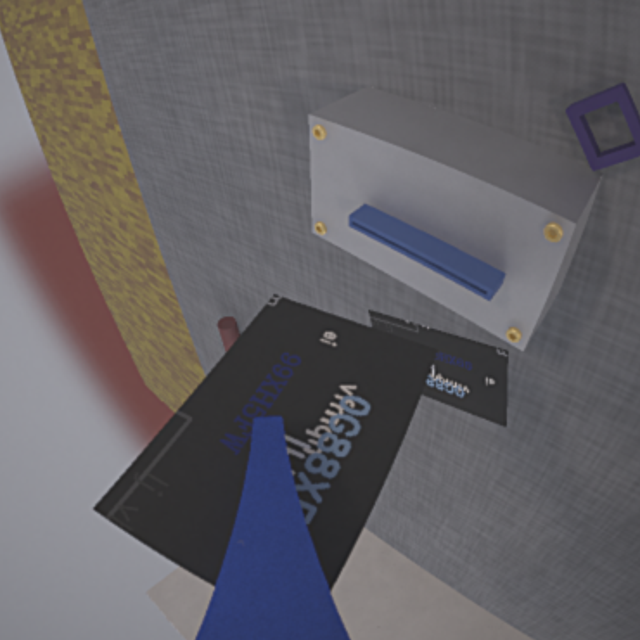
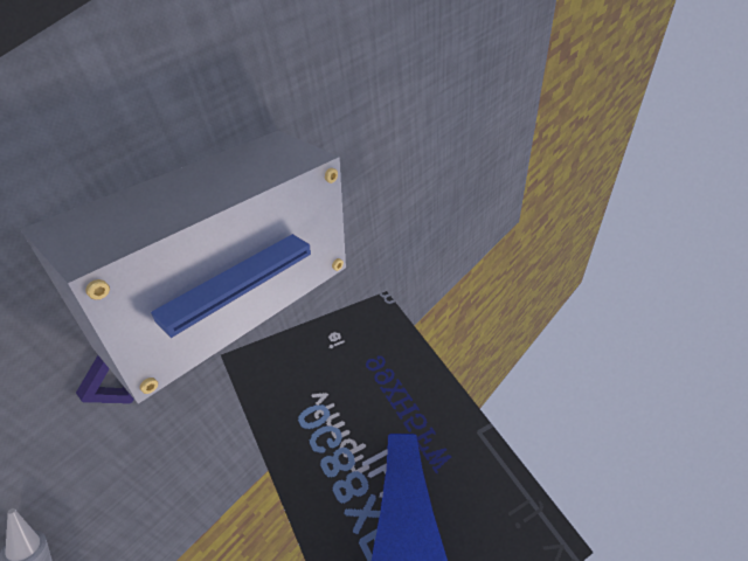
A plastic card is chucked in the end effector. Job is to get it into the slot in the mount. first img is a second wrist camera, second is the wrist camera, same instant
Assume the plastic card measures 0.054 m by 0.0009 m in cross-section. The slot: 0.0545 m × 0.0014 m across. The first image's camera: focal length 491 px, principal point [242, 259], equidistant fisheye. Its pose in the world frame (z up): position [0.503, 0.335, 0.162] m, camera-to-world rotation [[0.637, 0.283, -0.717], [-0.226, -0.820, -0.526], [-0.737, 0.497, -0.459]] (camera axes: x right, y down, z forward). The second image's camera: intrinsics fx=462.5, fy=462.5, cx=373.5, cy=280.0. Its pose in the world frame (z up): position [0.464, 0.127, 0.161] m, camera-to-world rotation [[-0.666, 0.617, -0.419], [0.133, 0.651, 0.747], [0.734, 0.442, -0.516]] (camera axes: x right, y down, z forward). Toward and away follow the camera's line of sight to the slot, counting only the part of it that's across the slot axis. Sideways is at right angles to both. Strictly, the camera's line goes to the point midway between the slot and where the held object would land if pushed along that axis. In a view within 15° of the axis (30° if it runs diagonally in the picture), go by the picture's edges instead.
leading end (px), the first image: [353, 321]
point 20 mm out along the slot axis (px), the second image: [283, 314]
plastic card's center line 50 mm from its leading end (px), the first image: [275, 449]
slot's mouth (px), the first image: [416, 255]
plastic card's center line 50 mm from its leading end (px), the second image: [397, 466]
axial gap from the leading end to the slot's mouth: 3.26 cm
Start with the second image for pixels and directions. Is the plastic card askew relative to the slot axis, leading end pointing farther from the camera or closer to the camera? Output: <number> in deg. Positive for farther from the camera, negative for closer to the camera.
3.6
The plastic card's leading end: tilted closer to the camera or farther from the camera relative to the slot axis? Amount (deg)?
farther, 3.6°
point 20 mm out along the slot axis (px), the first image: [381, 287]
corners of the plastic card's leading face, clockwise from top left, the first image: [278, 294], [434, 347], [433, 349], [278, 296]
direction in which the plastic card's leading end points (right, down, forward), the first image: [0.51, -0.53, 0.68]
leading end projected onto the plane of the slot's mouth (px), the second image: [245, 273]
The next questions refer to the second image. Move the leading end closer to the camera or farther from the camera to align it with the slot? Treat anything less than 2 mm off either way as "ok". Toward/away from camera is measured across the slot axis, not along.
farther
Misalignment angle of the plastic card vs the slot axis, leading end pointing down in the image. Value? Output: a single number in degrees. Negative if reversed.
-17.7
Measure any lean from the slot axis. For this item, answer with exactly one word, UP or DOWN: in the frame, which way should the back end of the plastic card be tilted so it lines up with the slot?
UP
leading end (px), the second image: [309, 321]
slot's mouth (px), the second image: [246, 287]
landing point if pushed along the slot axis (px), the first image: [412, 266]
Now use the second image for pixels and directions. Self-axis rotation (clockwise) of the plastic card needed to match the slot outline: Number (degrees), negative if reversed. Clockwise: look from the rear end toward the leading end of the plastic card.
0.0
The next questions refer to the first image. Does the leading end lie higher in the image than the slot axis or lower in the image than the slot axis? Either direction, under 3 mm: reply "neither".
neither
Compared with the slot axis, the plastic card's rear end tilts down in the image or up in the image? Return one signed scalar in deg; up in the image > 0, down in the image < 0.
-12.5
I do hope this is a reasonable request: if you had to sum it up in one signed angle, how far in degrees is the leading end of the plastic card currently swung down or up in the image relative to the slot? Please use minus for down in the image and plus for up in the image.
+12.5°
